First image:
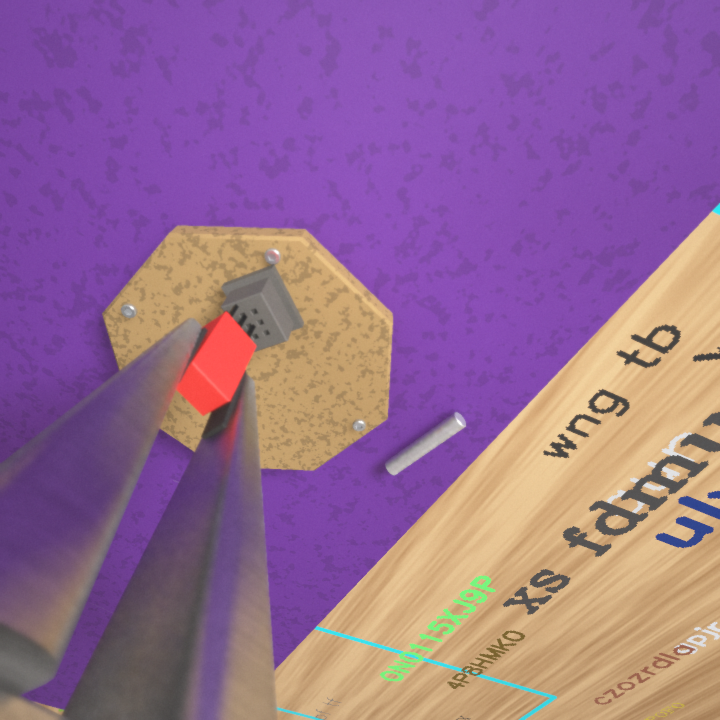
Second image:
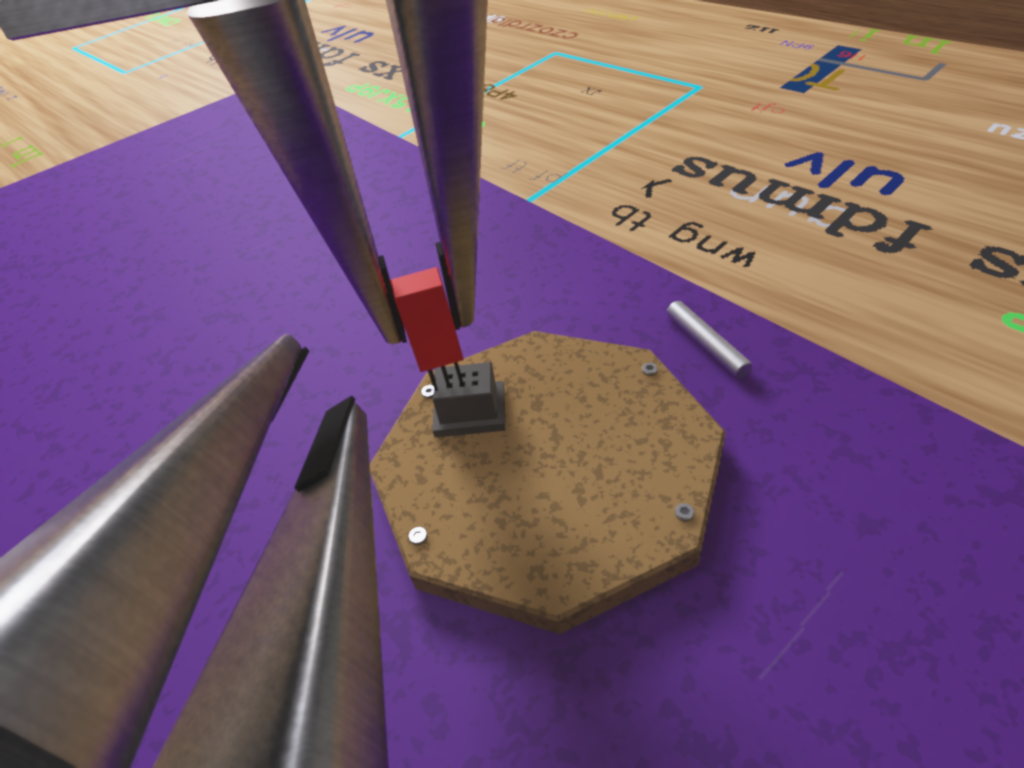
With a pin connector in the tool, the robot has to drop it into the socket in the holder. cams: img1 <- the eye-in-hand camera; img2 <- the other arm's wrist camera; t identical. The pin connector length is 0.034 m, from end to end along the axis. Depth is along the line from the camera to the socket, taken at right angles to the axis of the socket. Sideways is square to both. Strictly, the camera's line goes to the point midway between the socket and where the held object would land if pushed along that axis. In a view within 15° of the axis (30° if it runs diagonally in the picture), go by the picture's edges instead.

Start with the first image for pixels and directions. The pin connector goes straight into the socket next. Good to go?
Not yet. Roll the pin connector 12° clockwise, as seen from its tail end. Move the pin connector 4.1 mm to the right and 0.7 mm away from the viewer. Then guide it straight in.
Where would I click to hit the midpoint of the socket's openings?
[254, 324]
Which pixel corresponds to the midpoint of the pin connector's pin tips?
[239, 319]
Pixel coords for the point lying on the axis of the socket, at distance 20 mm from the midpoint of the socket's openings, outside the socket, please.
[236, 365]
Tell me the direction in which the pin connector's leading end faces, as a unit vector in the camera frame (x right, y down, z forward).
[0.06, -0.52, 0.85]
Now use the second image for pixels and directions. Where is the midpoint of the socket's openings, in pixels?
[462, 379]
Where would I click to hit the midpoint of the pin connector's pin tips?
[447, 381]
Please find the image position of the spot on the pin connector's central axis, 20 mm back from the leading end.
[430, 325]
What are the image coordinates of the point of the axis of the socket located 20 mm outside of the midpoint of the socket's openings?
[448, 324]
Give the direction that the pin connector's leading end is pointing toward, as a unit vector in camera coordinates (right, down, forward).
[0.15, 0.68, 0.71]
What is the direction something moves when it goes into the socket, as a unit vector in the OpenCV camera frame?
[0.12, 0.69, 0.72]
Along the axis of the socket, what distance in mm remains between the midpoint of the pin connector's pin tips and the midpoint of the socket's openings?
1.9 mm
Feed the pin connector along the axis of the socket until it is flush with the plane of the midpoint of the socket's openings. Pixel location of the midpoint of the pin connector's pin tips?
[449, 386]
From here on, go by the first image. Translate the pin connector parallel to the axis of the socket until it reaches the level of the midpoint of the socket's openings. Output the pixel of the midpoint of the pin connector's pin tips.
[241, 316]
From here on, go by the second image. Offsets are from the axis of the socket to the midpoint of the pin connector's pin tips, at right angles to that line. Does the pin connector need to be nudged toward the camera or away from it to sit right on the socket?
Away from it
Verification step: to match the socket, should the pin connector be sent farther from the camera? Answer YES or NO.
YES
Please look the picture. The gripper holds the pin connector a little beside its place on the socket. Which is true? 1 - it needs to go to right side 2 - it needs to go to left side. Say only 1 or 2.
1
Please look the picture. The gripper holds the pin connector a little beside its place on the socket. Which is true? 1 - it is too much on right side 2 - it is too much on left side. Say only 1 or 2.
2
